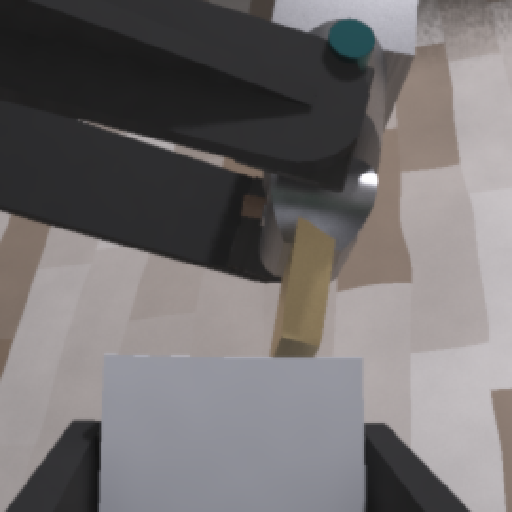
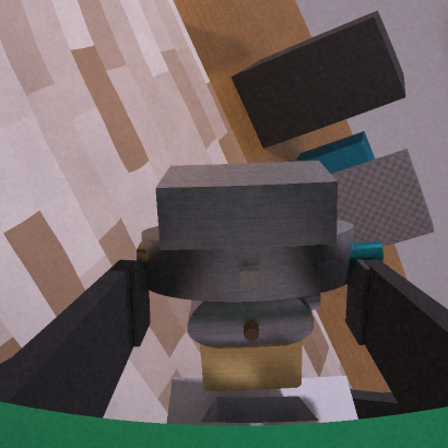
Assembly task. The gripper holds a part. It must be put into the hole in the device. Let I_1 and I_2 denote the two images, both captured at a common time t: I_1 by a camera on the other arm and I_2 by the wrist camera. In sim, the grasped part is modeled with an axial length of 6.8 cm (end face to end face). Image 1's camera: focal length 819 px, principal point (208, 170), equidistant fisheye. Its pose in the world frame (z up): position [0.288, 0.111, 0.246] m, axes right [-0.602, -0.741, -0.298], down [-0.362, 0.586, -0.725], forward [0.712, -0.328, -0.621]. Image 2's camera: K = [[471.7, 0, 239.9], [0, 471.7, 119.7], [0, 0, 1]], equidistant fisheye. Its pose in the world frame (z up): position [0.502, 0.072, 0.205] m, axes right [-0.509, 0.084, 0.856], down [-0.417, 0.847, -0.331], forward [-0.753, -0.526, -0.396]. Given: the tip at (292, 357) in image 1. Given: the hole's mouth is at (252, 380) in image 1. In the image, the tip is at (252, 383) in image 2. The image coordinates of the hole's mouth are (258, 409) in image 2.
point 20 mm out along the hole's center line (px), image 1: (252, 269)
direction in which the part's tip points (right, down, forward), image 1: [-0.17, 0.90, -0.41]
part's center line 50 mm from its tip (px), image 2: (247, 237)
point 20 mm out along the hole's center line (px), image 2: (262, 365)
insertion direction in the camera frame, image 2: [-0.03, 0.96, 0.26]
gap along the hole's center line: 4.4 mm
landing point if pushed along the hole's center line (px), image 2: (251, 392)
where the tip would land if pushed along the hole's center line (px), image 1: (293, 382)
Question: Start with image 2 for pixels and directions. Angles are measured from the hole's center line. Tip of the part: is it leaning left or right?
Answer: Right.
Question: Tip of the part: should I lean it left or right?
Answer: Left.
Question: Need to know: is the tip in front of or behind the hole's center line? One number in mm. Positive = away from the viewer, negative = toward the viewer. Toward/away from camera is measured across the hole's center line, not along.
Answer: 7.0
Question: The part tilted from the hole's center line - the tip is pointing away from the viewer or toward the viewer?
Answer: toward
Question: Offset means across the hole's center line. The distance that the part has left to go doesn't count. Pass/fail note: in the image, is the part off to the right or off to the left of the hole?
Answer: Off to the left
